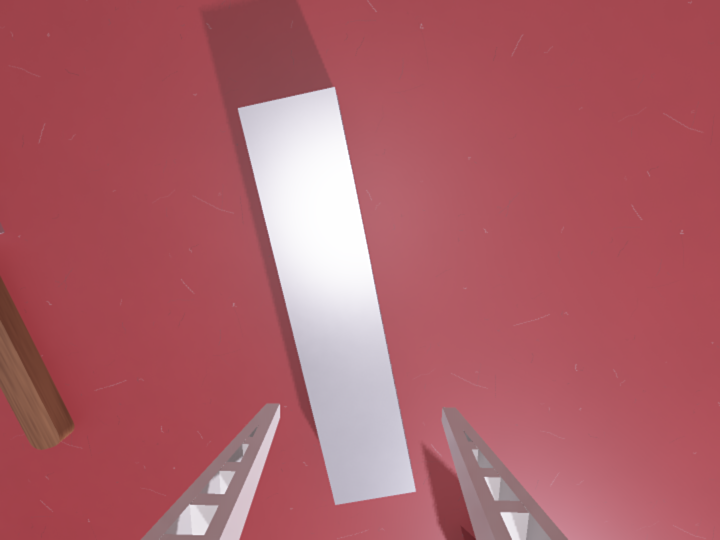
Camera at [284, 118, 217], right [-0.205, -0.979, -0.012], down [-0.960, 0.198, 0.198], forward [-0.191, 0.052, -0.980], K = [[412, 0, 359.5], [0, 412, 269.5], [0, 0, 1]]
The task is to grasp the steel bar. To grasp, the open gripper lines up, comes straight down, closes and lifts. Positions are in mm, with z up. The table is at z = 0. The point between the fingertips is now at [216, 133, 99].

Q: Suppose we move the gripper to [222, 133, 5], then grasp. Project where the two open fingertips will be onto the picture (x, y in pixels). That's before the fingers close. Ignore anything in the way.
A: [311, 306] and [407, 308]

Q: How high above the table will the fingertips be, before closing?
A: 5 mm

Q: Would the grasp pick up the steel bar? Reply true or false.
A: false
